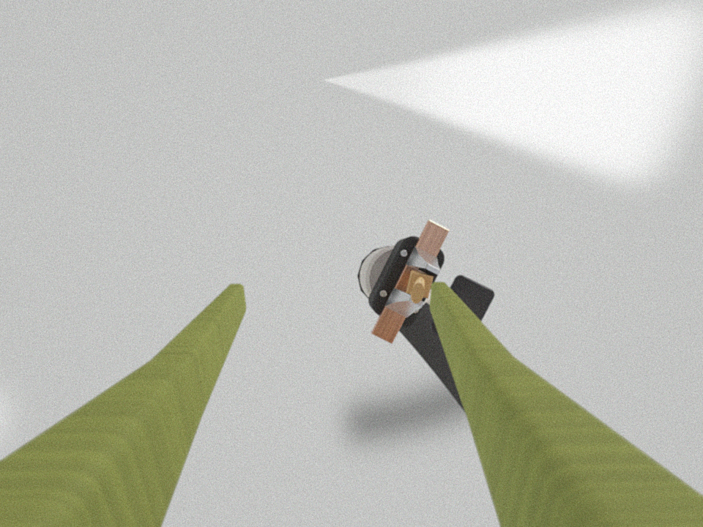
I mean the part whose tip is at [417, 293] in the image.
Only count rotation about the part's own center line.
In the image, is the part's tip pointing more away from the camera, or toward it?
Toward

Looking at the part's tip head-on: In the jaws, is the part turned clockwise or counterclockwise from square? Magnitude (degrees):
Counterclockwise, 13°
